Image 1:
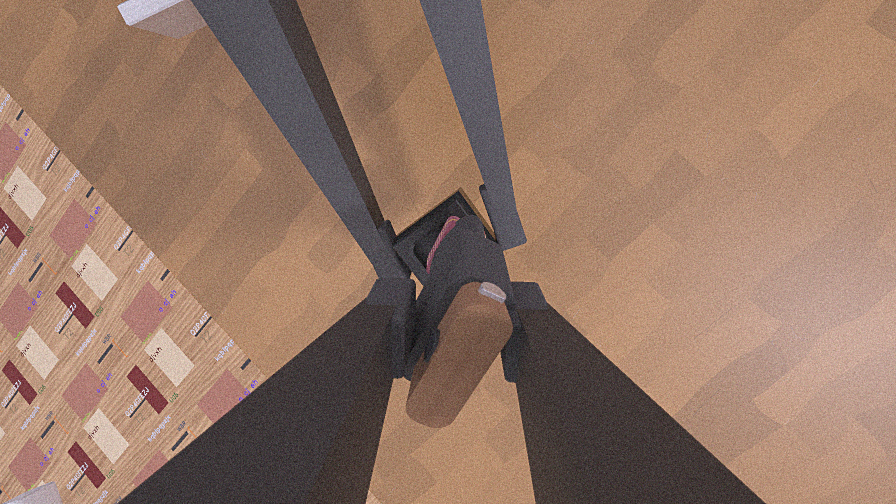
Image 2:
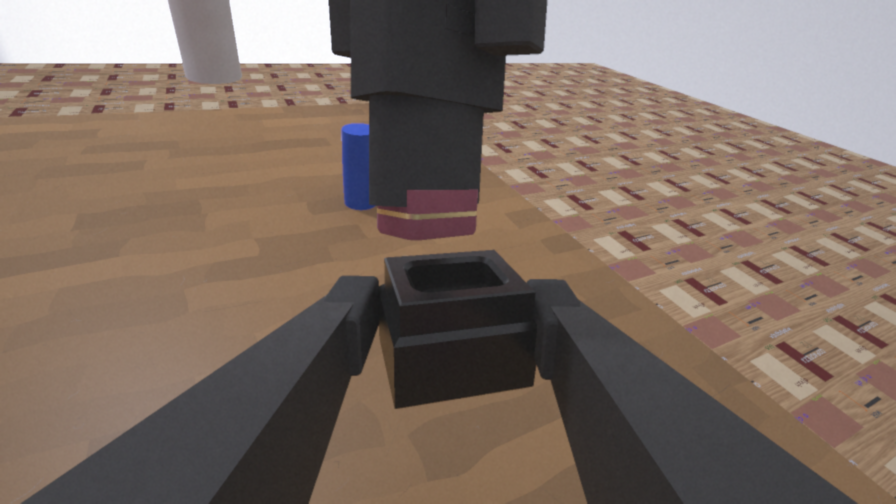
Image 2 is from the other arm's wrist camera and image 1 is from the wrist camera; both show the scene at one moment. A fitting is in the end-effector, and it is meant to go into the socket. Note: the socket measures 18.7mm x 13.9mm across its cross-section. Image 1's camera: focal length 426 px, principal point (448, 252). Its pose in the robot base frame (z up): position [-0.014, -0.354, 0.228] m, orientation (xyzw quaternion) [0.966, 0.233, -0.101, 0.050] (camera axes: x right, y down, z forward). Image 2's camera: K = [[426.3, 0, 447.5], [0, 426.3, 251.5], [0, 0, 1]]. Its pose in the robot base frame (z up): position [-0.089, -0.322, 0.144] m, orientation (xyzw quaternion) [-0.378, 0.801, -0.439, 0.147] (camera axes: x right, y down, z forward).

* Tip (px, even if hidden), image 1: (456, 245)
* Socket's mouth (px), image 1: (443, 250)
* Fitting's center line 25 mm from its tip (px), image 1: (456, 282)
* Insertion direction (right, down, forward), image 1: [0.08, -0.23, 0.97]
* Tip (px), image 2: (427, 233)
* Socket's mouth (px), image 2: (454, 272)
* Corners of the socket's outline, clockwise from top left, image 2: (405, 262), (484, 256), (507, 282), (418, 291)
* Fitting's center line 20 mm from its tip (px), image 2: (430, 130)
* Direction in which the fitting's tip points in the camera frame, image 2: [-0.04, 0.98, 0.19]
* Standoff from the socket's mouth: 9.4 mm
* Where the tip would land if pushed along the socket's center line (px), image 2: (426, 275)
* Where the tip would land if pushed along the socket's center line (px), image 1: (457, 238)
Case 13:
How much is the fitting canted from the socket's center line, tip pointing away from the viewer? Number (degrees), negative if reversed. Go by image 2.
-11
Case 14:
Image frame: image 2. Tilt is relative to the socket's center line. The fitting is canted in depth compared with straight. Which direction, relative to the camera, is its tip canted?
Toward the camera
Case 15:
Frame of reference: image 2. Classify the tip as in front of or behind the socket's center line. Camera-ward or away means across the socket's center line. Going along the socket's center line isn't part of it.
In front
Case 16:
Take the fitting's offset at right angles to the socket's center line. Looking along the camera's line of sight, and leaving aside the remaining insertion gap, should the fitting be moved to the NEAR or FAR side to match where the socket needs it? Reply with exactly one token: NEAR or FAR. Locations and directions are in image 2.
FAR
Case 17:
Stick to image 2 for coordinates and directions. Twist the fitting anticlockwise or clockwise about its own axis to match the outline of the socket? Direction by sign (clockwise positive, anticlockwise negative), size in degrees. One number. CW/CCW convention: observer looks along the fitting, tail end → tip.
26
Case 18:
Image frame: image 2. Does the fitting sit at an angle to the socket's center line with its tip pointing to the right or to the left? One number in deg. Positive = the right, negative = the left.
0
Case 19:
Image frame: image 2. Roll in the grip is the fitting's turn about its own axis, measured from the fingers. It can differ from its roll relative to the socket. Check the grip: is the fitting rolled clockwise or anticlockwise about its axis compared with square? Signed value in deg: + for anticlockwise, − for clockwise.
-25
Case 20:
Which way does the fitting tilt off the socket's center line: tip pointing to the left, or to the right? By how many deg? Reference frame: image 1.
Left, 4°
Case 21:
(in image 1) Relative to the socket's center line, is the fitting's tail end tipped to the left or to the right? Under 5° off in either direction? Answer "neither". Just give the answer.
neither
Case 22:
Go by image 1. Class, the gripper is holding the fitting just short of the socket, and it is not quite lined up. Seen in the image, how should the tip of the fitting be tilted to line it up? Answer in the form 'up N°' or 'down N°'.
down 10°
